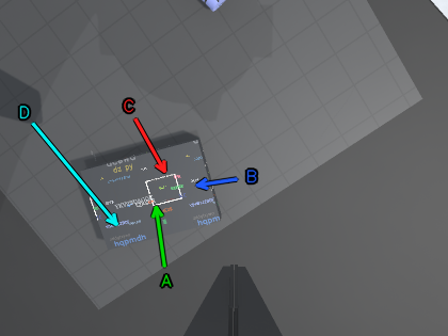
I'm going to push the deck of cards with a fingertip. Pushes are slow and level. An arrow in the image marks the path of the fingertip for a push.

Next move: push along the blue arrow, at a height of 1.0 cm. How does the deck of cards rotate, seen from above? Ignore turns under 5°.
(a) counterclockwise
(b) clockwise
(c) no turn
c
